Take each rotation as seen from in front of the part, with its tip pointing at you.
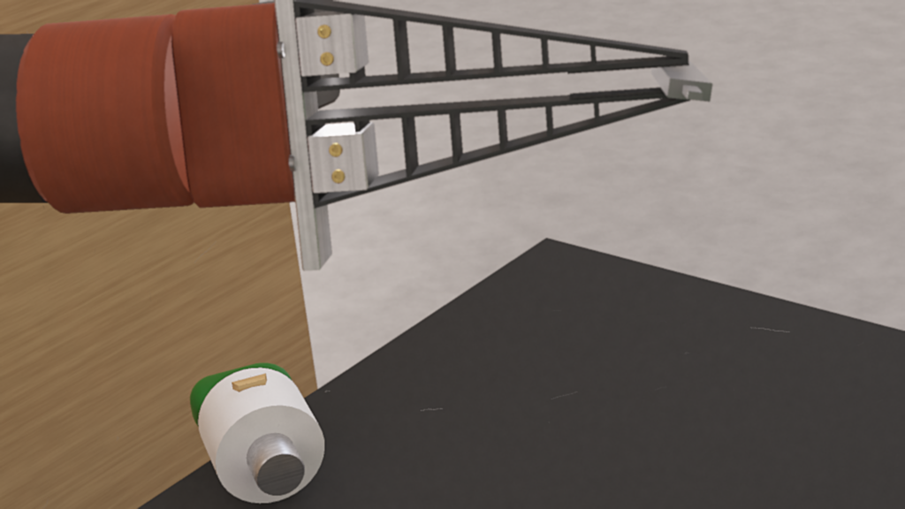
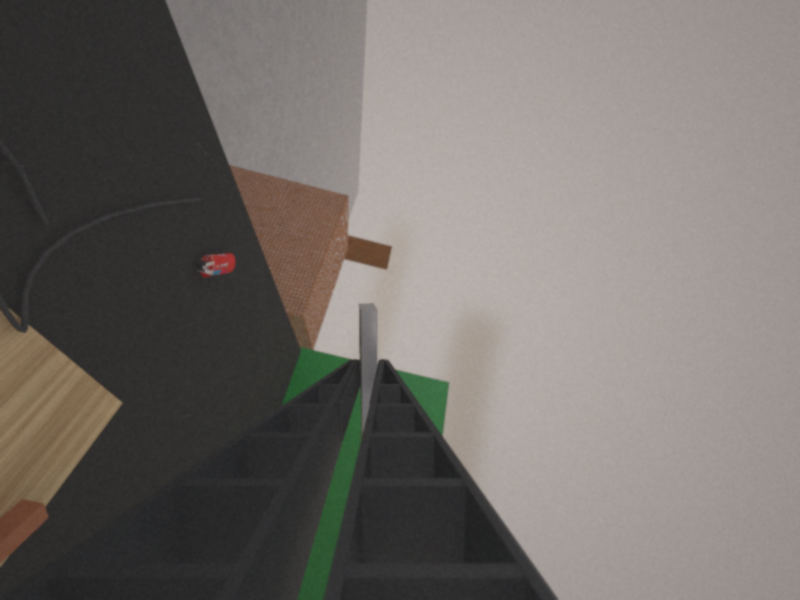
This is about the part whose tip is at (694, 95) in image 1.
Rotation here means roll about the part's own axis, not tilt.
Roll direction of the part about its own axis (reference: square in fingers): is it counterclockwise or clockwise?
Clockwise
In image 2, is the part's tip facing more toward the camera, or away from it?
Away
